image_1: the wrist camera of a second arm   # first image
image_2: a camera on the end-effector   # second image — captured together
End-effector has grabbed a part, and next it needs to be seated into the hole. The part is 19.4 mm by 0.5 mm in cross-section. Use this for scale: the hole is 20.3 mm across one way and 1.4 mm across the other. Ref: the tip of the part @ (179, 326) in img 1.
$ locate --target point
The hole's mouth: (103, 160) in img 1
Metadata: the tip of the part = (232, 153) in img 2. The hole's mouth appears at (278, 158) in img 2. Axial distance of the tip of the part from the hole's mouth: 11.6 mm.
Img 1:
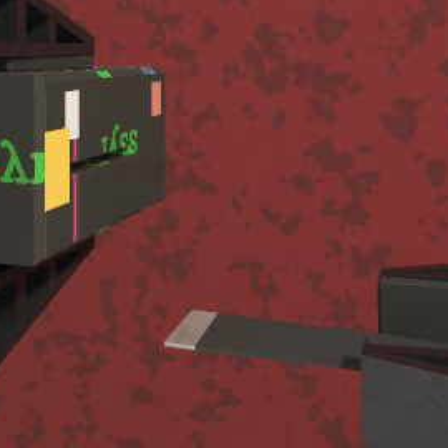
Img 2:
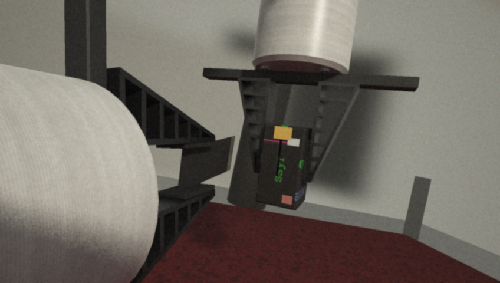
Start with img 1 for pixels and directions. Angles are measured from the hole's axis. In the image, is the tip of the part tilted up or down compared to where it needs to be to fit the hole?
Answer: up
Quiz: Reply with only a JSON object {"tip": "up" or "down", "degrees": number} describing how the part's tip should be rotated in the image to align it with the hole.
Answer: {"tip": "down", "degrees": 1.9}
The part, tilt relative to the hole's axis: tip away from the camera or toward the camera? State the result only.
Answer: toward
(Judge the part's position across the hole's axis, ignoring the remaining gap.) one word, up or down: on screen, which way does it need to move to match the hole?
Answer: up
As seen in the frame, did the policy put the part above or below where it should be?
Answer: Below
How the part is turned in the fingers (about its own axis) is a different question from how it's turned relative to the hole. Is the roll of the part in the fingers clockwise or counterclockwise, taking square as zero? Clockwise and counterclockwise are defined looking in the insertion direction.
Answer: clockwise
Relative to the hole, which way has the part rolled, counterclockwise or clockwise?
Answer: clockwise
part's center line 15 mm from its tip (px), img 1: (286, 339)
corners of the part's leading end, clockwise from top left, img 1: (191, 310), (191, 313), (164, 345), (164, 341)
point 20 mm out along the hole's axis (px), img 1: (237, 165)
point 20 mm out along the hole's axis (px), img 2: (266, 161)
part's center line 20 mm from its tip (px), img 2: (211, 160)
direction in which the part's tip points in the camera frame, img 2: [0.44, -0.14, 0.89]
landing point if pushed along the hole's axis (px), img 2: (240, 151)
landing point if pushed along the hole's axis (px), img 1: (102, 318)
